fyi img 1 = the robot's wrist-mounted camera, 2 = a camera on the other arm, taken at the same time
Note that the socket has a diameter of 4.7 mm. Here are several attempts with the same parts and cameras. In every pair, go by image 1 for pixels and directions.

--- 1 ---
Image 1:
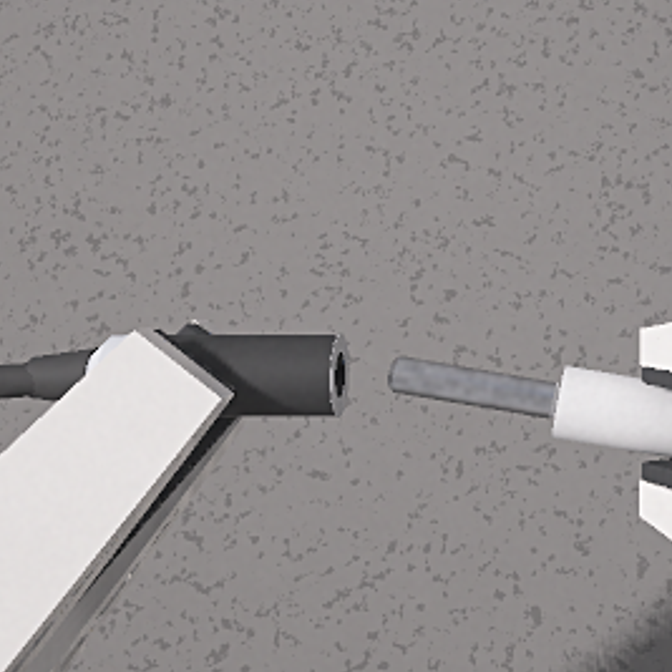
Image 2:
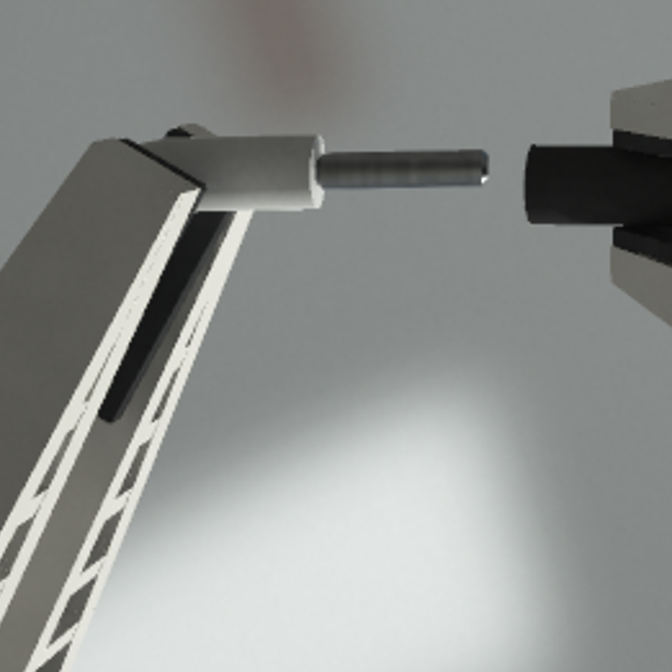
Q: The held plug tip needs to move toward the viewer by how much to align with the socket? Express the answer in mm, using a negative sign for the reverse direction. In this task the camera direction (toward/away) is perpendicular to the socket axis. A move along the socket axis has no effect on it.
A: +2
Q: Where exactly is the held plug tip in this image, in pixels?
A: (390, 373)

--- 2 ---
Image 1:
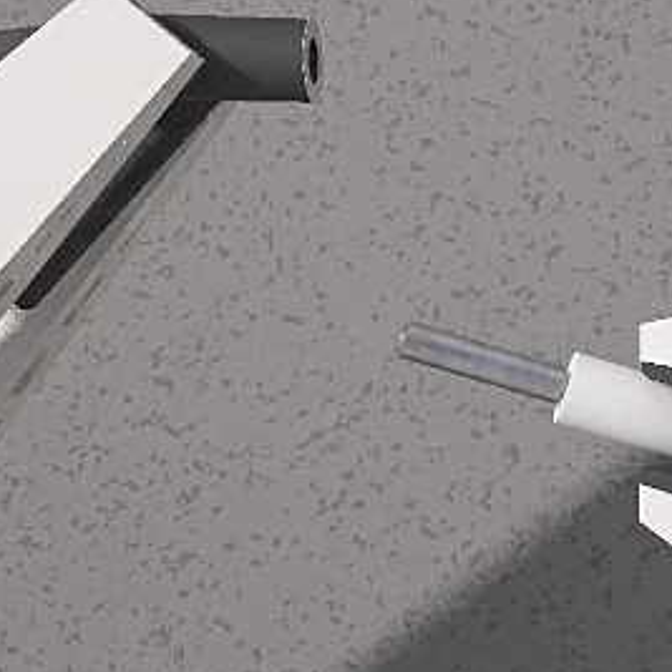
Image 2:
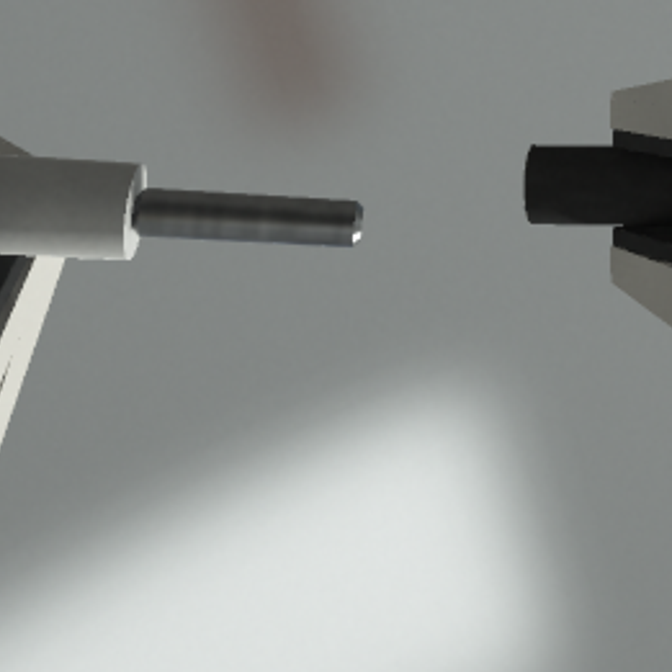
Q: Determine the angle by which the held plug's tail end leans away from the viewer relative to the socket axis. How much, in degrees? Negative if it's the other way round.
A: +5
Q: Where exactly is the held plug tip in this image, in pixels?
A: (399, 337)

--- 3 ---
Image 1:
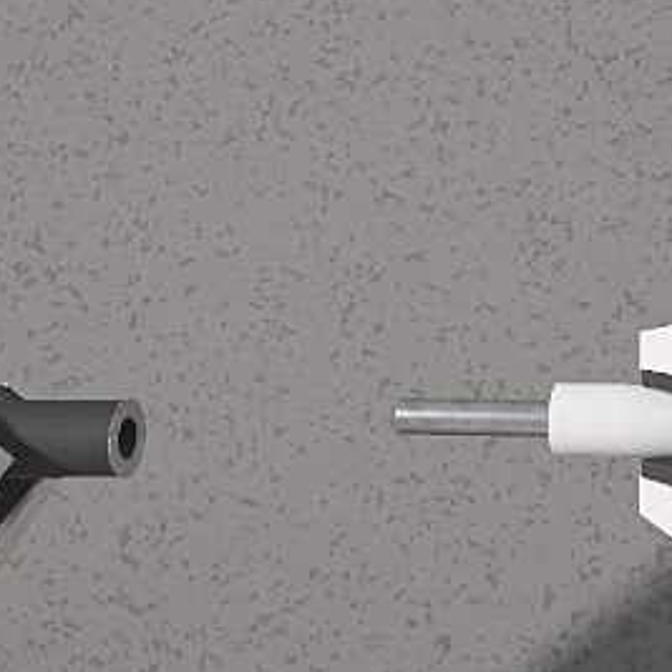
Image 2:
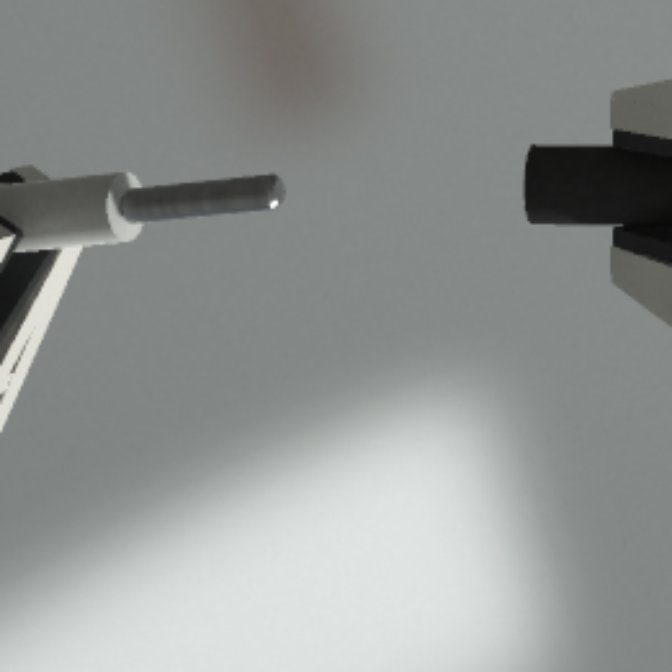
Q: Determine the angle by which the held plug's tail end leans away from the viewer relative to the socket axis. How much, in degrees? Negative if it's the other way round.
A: -6
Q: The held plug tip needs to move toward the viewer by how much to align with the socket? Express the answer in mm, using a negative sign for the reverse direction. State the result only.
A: -2
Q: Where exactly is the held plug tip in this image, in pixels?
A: (395, 415)

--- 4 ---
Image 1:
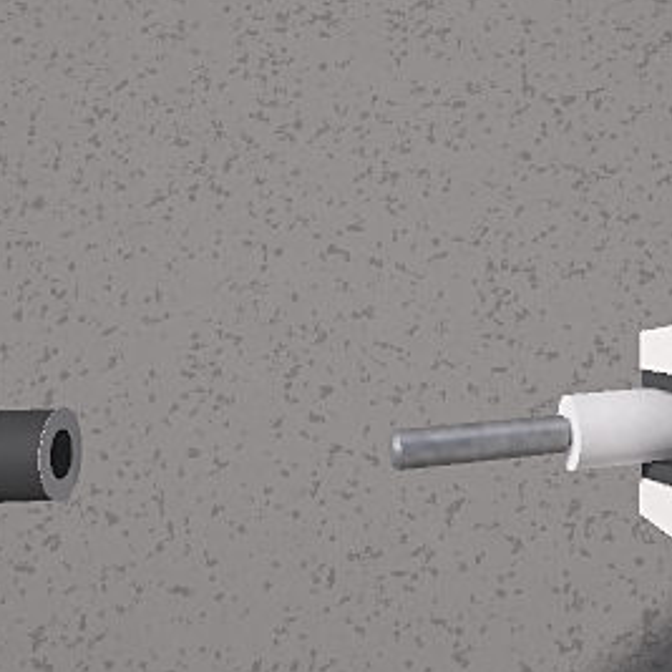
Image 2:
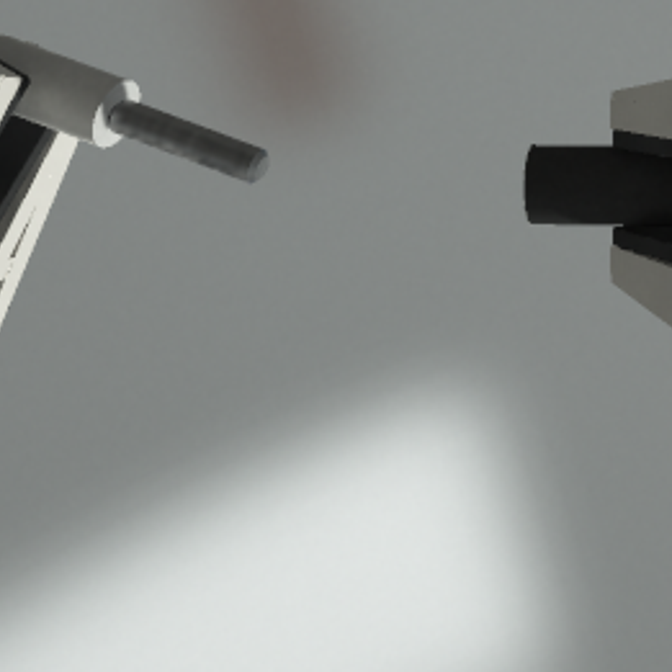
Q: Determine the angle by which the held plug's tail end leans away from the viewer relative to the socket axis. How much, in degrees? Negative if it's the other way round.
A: +19
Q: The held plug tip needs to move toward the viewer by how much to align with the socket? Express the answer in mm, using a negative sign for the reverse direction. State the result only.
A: +2
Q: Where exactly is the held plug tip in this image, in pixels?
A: (391, 450)

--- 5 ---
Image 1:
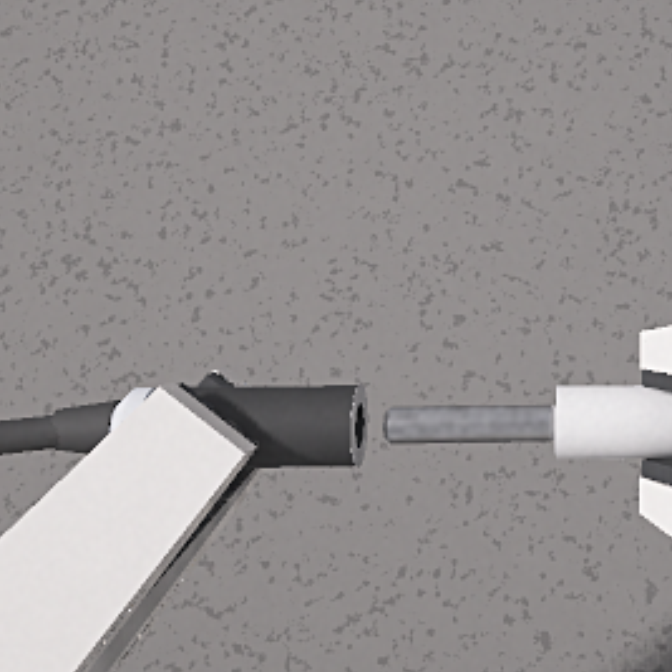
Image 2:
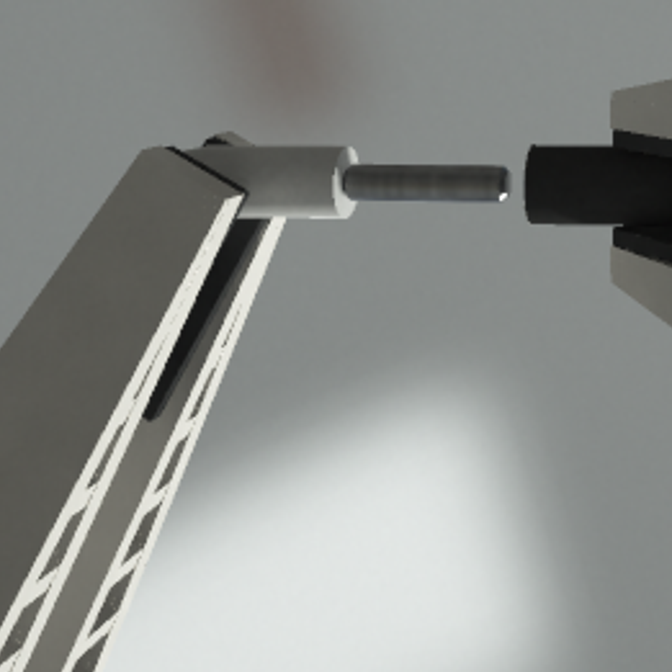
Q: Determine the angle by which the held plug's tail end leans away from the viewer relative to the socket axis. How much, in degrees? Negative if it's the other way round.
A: 0
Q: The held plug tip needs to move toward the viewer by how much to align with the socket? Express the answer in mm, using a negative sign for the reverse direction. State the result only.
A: 0
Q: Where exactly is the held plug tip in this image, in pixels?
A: (385, 425)

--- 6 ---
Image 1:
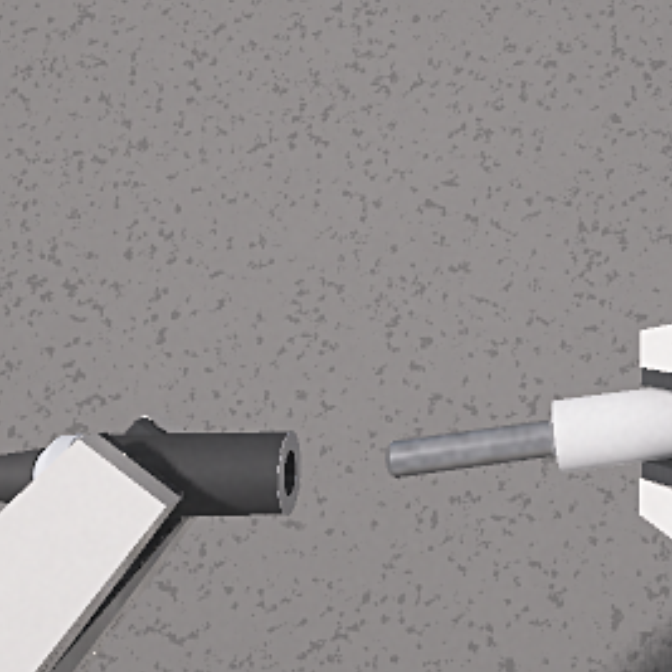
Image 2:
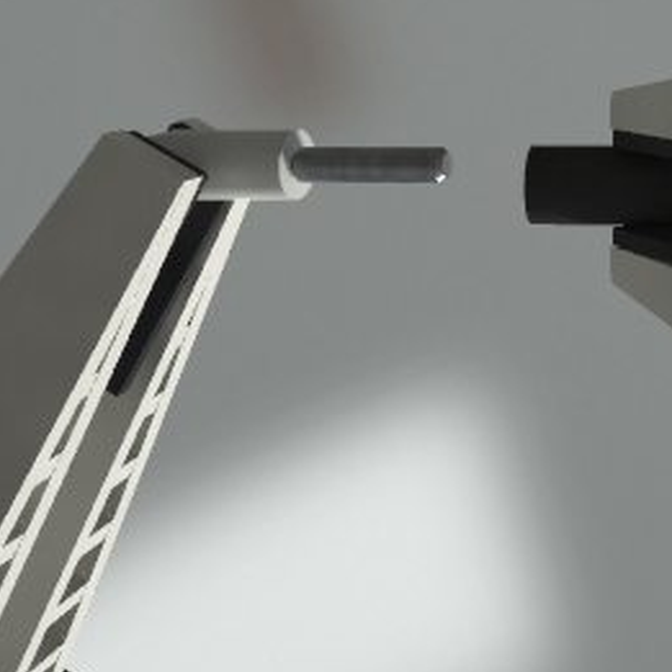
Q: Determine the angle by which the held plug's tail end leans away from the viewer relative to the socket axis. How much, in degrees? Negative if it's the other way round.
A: -2
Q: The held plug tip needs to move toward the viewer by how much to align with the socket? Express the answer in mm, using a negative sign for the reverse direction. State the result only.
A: +2
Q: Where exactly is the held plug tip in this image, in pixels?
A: (388, 460)
